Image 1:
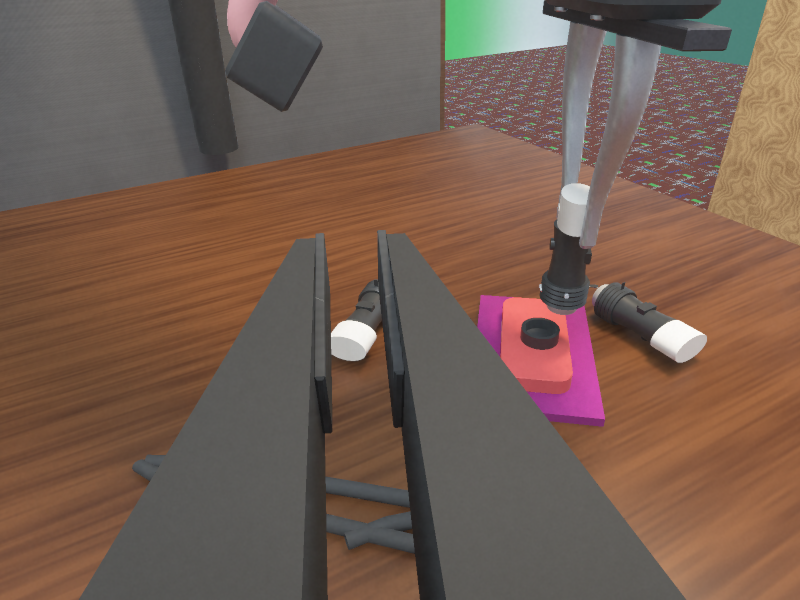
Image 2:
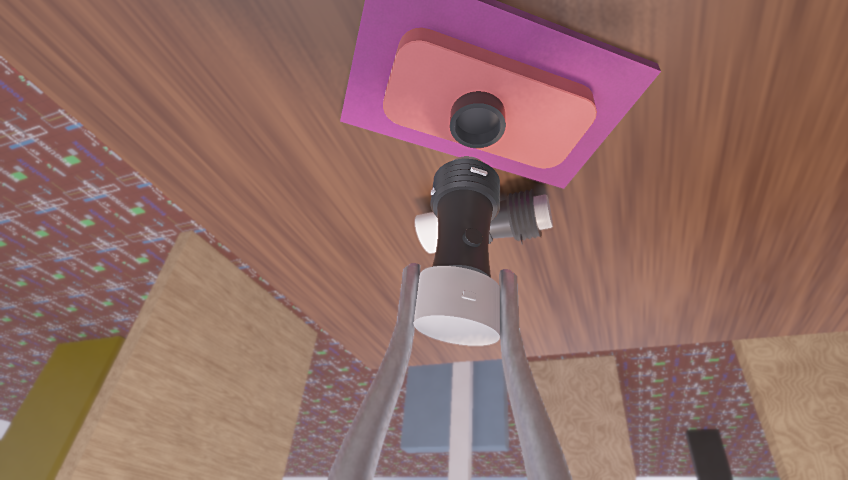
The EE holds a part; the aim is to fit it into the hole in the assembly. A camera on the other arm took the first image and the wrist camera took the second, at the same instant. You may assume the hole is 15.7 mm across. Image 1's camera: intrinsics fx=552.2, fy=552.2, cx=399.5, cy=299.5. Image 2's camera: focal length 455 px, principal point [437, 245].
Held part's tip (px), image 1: [561, 306]
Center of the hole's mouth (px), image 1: [540, 327]
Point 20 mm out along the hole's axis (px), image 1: [544, 294]
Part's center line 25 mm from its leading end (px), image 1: [568, 262]
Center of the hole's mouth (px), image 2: [477, 127]
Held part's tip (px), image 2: [467, 171]
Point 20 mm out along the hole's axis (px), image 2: [477, 167]
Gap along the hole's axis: 13.6 mm
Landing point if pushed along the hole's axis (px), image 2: [468, 145]
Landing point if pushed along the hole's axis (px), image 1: [558, 329]
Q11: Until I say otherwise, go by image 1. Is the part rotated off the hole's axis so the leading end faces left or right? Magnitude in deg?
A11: 0 deg
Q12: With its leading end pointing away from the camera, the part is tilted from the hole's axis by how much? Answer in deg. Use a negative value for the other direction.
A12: 1
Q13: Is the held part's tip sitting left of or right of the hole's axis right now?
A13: Right
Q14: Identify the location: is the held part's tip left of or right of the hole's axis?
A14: Right
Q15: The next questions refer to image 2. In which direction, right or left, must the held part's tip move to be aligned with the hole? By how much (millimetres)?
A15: 3.2 mm right
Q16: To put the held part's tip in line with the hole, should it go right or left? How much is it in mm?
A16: 3.2 mm right
